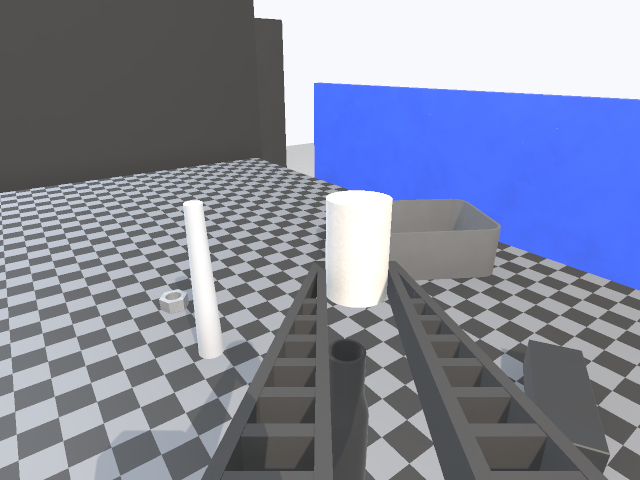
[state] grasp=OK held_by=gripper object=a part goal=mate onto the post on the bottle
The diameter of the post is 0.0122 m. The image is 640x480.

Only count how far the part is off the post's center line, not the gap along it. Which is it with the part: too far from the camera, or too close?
Too close to the camera, 4 mm.
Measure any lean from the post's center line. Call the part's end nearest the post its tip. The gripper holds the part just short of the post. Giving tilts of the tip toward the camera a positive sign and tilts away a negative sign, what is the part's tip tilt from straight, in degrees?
+3°
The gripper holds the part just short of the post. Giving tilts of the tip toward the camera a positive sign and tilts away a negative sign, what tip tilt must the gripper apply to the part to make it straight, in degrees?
-3°
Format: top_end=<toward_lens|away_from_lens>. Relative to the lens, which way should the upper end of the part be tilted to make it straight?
top_end=toward_lens
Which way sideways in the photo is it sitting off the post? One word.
right
